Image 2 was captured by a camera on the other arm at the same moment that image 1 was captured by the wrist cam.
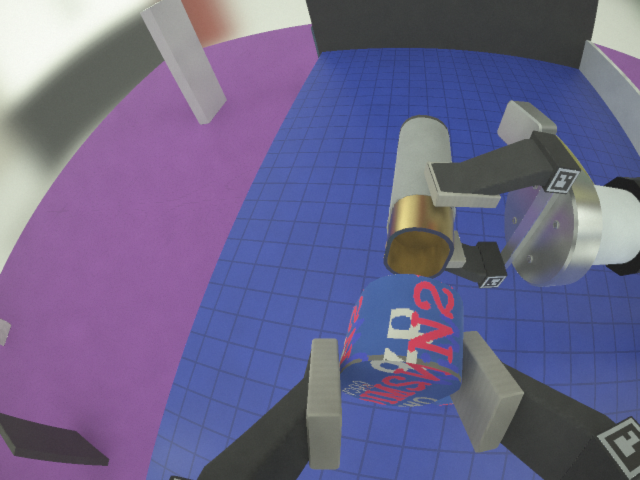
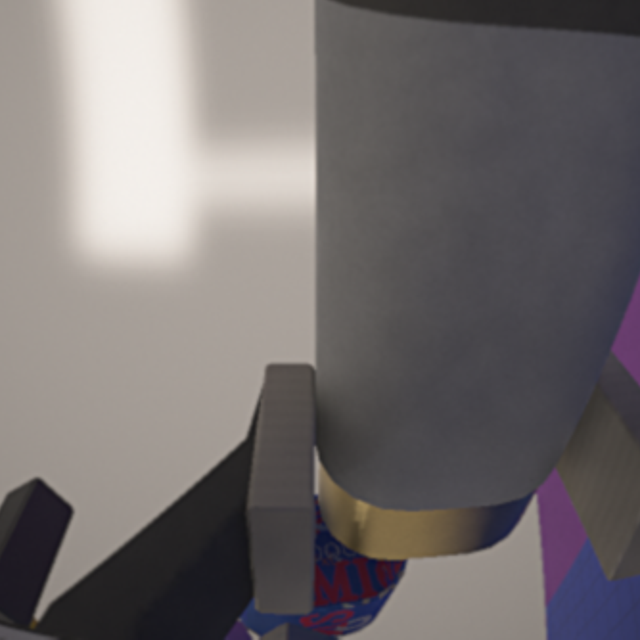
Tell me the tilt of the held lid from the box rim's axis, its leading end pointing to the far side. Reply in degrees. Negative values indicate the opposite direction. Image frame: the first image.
6

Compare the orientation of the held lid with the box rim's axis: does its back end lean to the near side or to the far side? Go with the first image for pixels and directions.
Near side

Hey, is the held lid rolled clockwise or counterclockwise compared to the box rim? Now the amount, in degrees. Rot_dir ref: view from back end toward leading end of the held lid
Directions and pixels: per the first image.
11° clockwise

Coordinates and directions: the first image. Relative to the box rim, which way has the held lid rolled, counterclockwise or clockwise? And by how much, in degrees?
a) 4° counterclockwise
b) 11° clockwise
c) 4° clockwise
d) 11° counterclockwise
b

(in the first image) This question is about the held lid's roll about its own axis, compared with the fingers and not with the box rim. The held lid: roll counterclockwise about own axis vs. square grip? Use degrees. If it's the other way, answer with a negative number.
-12

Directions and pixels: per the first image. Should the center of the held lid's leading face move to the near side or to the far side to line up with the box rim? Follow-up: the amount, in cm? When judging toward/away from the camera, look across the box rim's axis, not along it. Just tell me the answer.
2.17 cm to the far side

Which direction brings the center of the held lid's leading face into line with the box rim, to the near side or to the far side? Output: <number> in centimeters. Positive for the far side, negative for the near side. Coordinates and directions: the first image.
2.17

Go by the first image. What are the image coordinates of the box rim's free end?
[417, 256]

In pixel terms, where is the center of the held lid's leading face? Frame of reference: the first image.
[404, 313]

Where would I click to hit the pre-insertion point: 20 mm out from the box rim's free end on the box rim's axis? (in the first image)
[414, 291]

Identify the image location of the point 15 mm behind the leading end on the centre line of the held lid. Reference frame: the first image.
[399, 349]

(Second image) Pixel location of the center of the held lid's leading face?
[320, 549]

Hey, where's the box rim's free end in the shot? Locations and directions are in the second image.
[423, 488]

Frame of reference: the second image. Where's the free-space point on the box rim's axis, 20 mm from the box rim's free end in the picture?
[411, 530]

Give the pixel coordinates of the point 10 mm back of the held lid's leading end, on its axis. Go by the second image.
[316, 563]

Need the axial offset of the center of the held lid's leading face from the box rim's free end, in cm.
4.23

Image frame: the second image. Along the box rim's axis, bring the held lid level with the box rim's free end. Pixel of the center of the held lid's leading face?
[324, 467]

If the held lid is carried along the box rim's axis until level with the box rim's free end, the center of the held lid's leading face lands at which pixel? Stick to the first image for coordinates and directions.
[413, 227]
